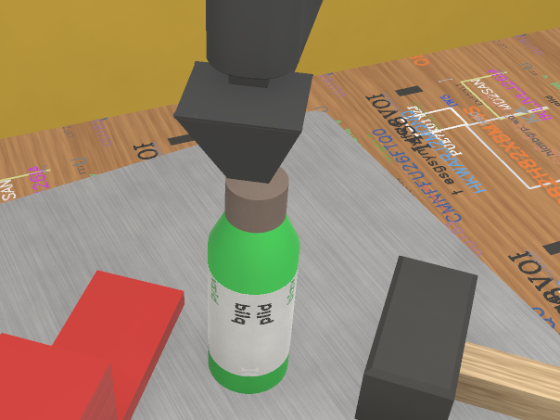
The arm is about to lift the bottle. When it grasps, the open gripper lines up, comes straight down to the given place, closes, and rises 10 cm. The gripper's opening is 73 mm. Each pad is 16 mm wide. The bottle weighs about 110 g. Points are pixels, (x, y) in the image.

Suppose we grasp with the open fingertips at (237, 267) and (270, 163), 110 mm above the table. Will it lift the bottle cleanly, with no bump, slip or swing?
Yes
